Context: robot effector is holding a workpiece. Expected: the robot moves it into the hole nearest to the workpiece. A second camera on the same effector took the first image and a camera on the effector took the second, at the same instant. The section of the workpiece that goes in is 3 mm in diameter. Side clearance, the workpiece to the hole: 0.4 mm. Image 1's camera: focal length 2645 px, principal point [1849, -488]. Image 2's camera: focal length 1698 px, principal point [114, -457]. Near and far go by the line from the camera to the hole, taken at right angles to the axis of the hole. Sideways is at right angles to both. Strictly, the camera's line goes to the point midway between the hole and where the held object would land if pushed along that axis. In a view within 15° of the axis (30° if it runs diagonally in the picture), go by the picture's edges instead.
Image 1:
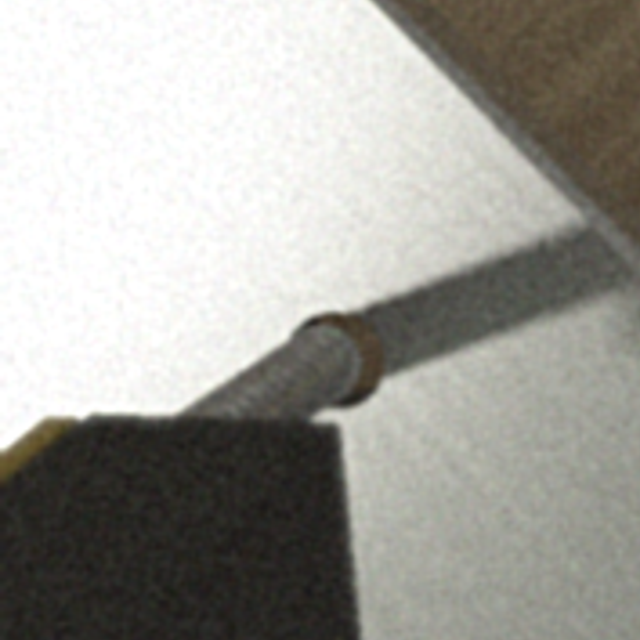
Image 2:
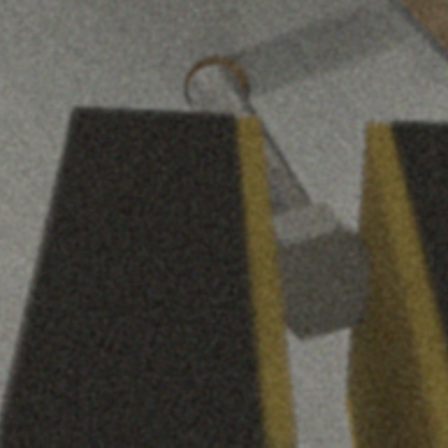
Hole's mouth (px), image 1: [334, 361]
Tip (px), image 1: [321, 363]
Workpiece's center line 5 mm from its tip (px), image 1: [256, 408]
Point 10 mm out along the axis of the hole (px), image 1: [159, 478]
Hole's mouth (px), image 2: [217, 87]
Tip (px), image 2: [212, 89]
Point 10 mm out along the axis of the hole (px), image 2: [226, 163]
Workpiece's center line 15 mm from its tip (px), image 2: [267, 187]
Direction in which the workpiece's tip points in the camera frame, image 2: [-0.12, 0.00, 0.99]
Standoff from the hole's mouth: 0.3 mm
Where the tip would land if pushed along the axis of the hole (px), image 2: [212, 87]
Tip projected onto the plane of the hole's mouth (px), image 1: [327, 359]
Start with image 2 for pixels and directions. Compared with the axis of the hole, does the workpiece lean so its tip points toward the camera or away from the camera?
Away
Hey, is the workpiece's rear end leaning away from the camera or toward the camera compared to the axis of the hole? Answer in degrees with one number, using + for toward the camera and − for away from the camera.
3
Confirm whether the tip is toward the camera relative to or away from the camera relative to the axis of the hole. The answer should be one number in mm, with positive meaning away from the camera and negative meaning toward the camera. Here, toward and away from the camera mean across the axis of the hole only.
-0.1
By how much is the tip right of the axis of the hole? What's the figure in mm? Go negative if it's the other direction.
-0.3
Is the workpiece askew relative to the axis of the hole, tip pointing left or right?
Left
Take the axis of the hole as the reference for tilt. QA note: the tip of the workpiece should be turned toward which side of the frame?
Right
